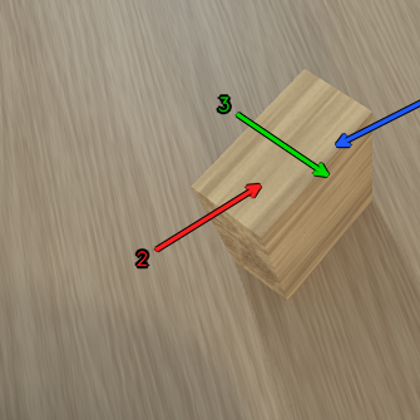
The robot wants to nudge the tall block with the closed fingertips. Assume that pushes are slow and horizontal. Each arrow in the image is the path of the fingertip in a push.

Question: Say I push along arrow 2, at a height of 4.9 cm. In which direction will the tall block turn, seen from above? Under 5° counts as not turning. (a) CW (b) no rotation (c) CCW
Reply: b
